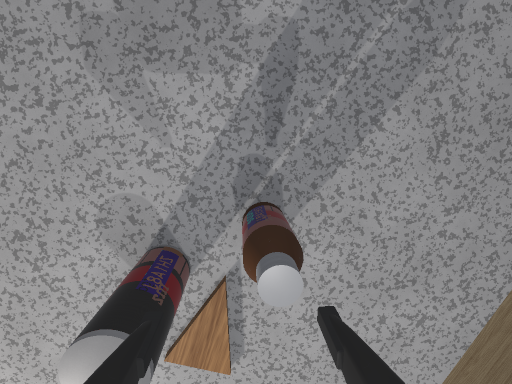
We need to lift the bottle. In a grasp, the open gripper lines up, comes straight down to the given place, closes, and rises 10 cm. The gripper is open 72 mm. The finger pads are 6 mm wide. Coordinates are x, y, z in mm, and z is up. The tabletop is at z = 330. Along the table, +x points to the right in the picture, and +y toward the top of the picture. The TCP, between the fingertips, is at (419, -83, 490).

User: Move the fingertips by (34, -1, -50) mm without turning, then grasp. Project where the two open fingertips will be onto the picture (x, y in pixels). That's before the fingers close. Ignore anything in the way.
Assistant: (238, 268) and (346, 266)

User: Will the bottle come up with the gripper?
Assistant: Yes.

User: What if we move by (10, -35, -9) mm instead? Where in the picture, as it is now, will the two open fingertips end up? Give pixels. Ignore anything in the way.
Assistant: (193, 365) and (327, 360)

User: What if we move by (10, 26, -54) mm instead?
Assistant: (200, 227) and (311, 226)

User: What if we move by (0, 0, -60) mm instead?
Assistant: (188, 261) and (293, 259)

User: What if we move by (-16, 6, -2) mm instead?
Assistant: (130, 306) and (284, 301)
